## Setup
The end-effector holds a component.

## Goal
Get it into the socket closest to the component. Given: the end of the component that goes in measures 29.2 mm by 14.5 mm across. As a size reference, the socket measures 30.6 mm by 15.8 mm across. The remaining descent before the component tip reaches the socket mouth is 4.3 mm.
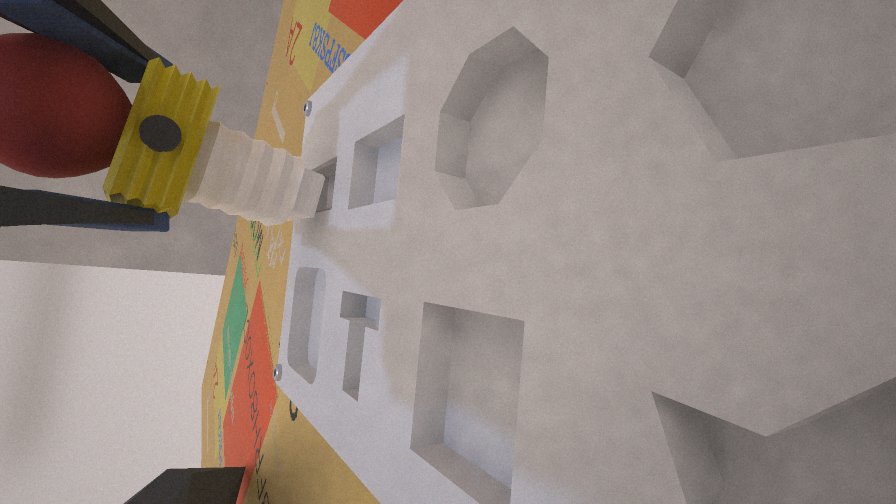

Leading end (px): (305, 200)
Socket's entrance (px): (319, 188)
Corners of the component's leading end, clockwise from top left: (298, 186), (325, 177), (314, 217), (288, 221)
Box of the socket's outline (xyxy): [305, 159, 336, 213]
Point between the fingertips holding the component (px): (149, 147)
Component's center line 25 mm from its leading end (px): (230, 174)
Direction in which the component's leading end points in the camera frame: [0.77, 0.27, 0.58]
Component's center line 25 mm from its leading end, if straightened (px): (227, 187)
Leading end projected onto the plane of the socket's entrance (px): (317, 202)
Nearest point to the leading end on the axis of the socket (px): (307, 186)
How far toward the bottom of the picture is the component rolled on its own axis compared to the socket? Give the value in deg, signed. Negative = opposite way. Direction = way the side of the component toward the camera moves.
0
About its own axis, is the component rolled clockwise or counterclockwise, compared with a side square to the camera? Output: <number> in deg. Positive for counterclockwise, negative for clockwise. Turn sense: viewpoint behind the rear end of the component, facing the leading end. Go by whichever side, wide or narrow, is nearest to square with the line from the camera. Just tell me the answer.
11
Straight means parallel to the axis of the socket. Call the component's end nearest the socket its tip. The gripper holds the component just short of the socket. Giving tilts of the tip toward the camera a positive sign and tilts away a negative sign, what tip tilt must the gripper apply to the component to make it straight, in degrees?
+2°
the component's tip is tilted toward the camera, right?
no
